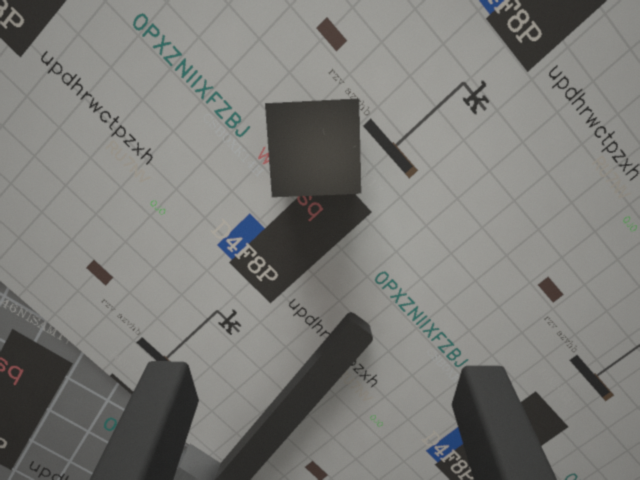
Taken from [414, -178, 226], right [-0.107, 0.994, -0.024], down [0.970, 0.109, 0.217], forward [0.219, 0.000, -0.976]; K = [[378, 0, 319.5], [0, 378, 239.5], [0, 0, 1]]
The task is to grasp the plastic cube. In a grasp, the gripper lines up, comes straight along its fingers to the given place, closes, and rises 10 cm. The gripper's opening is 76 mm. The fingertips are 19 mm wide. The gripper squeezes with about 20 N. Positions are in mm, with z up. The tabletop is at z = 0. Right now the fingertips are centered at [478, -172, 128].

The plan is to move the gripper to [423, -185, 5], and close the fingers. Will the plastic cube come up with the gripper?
Yes.

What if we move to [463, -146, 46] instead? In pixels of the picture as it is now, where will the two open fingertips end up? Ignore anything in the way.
[304, 263] and [459, 264]

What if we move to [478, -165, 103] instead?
[237, 344] and [452, 347]

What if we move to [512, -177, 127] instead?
[176, 473] and [419, 477]

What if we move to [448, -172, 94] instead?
[229, 254] and [440, 255]
